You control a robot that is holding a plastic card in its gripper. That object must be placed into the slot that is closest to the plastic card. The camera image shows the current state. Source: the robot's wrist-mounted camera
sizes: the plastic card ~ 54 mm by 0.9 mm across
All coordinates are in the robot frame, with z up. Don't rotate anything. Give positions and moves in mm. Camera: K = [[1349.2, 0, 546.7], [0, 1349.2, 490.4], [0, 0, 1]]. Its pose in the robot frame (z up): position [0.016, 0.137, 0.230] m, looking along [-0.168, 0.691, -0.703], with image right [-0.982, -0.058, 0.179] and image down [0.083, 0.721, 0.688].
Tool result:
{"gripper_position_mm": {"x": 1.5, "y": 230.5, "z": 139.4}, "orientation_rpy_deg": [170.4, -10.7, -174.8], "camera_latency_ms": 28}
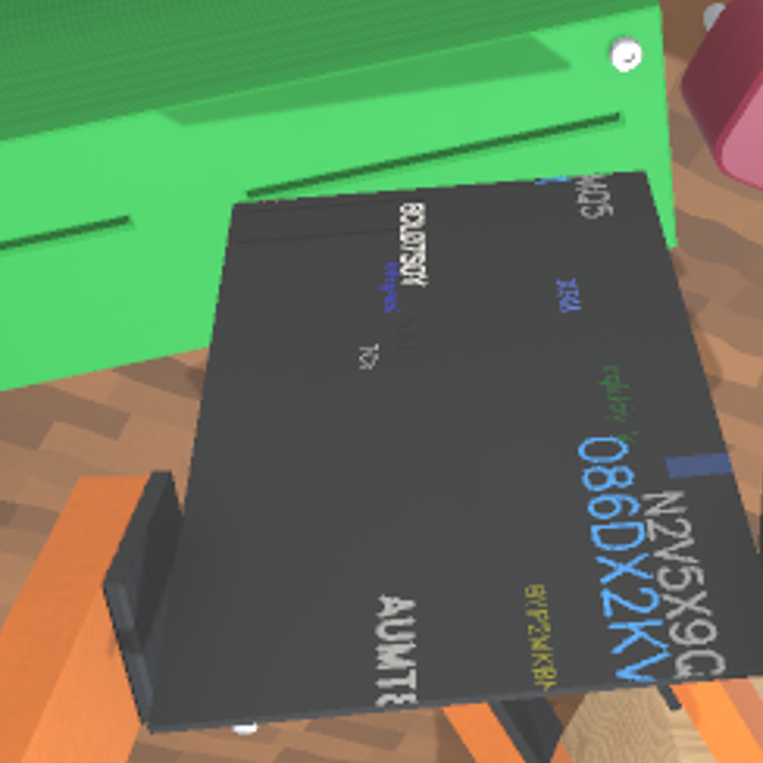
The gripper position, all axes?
{"x": 1.5, "y": 230.5, "z": 139.4}
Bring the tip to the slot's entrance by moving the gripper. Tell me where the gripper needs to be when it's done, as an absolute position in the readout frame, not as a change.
{"x": 0.3, "y": 235.8, "z": 122.5}
